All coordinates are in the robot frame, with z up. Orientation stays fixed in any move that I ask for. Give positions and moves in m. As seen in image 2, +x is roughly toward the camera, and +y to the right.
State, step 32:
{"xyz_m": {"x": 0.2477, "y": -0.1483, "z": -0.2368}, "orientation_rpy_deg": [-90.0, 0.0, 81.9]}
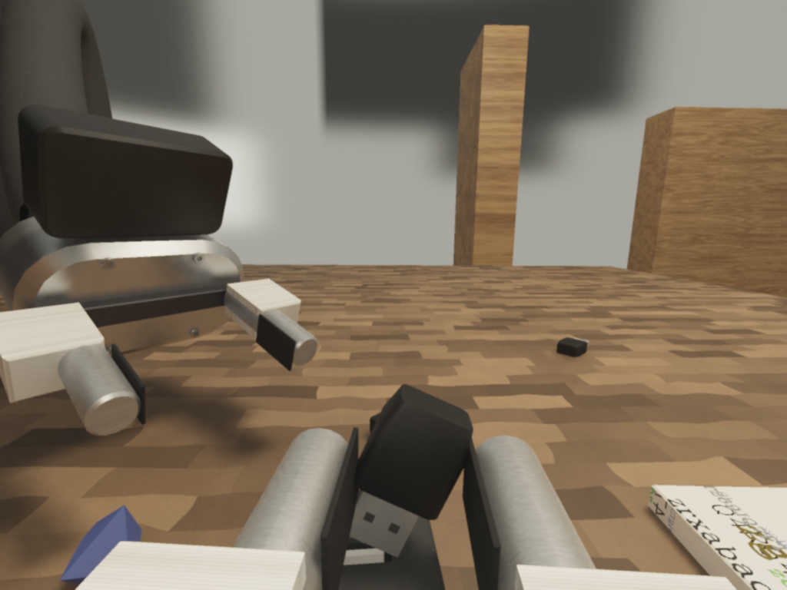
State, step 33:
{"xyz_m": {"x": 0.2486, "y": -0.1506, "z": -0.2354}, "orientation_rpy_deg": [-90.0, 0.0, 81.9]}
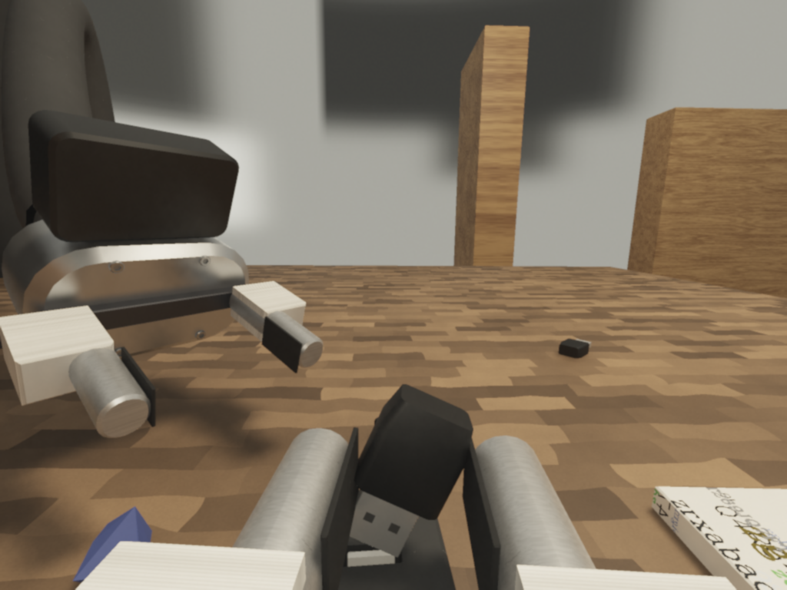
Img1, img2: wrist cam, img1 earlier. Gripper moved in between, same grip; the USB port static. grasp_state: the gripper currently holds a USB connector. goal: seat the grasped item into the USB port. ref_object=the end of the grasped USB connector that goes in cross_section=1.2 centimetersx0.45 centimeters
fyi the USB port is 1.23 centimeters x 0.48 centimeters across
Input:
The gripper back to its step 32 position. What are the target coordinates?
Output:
{"x": 0.2477, "y": -0.1483, "z": -0.2368}
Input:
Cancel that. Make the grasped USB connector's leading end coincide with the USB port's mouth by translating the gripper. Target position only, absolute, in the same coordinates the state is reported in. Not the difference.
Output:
{"x": 0.2487, "y": -0.1506, "z": -0.2393}
